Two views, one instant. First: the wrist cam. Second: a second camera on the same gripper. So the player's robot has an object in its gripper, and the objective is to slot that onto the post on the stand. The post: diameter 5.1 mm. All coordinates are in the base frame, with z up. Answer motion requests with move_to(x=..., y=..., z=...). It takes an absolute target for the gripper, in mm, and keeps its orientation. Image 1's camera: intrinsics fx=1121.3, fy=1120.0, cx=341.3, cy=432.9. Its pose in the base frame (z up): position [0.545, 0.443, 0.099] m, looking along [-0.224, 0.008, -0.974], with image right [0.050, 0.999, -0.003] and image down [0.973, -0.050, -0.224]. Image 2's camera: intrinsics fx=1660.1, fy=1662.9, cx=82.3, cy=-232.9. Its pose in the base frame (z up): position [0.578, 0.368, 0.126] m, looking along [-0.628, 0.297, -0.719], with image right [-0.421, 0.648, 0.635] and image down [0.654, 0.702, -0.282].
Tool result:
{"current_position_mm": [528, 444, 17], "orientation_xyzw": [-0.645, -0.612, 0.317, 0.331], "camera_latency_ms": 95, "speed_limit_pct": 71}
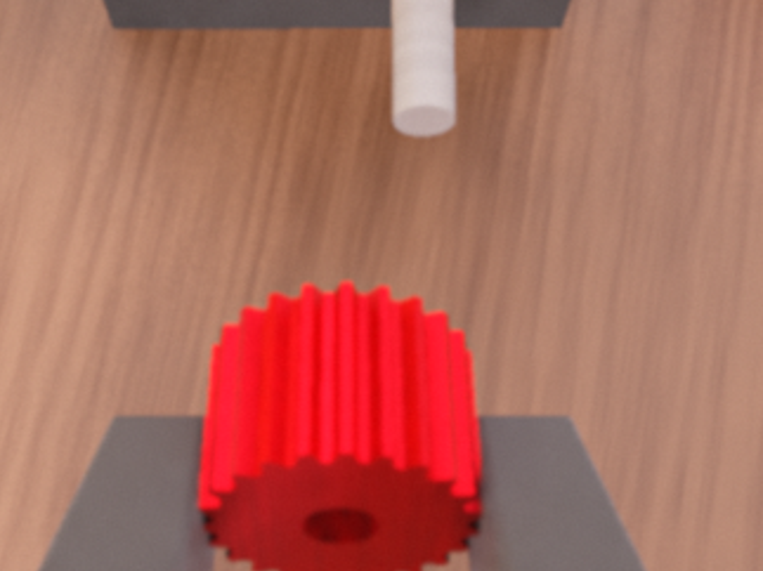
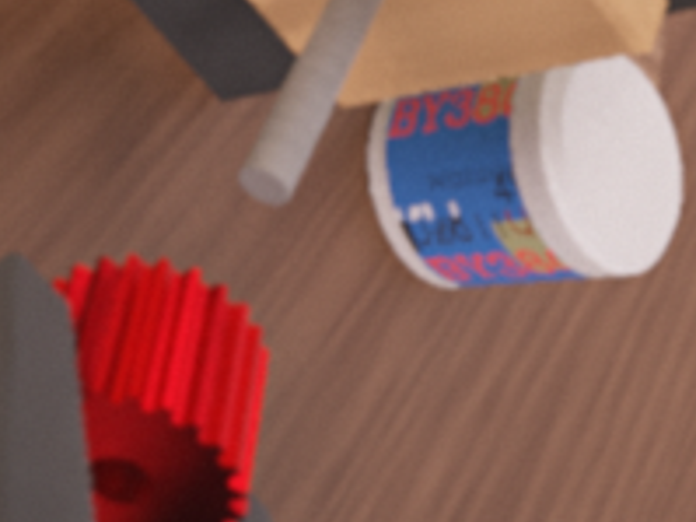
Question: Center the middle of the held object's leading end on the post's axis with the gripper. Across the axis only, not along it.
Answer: move_to(x=528, y=451, z=12)
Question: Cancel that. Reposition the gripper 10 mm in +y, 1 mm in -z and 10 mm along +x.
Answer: move_to(x=538, y=454, z=16)
